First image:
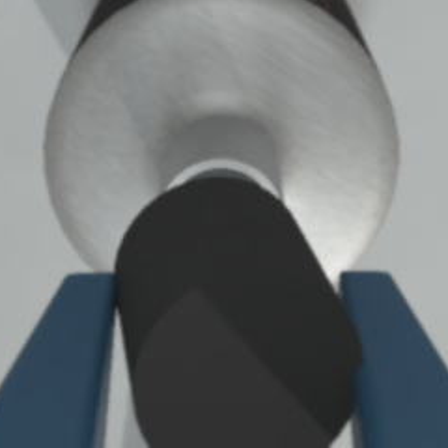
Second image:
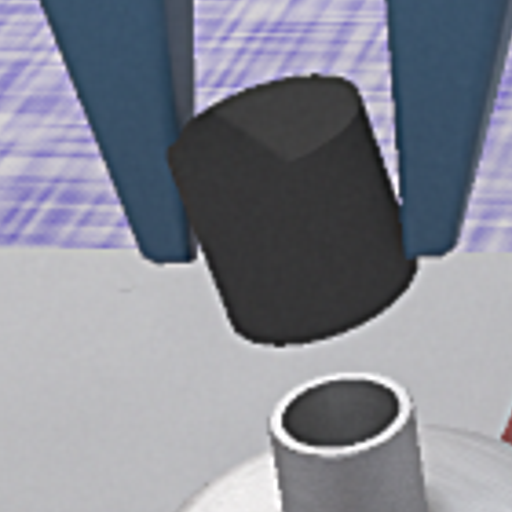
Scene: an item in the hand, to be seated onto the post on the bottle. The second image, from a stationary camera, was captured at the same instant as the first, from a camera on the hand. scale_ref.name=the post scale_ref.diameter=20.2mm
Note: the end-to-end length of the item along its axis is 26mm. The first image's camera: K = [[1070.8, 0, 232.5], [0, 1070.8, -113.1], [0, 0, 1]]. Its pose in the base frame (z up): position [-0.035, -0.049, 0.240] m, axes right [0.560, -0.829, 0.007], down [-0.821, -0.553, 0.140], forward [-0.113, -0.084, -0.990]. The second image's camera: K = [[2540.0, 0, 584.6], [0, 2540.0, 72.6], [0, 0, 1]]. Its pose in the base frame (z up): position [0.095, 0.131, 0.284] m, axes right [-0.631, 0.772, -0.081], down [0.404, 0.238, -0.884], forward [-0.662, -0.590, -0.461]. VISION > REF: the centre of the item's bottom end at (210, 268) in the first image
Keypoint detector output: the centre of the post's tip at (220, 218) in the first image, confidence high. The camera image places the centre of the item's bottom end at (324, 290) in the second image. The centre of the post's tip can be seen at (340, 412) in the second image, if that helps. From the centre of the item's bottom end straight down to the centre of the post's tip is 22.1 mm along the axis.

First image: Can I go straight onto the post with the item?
No. Swing the item's tail end 11° to the left, pivoting on its leading end. Shift the item 1 mm to the right and 3 mm away from the viewer. Then guide it straight on.
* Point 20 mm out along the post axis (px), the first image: (220, 284)
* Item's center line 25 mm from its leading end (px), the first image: (249, 378)
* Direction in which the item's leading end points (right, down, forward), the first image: [-0.19, -0.14, 0.97]
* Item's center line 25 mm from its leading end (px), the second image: (264, 129)
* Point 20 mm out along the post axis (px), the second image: (322, 290)
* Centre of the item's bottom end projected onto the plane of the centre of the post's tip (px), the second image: (345, 427)
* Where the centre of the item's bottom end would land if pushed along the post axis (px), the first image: (212, 198)
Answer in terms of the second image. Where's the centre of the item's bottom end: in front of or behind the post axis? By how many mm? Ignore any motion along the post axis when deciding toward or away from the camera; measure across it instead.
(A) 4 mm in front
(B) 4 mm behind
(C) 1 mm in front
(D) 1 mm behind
A
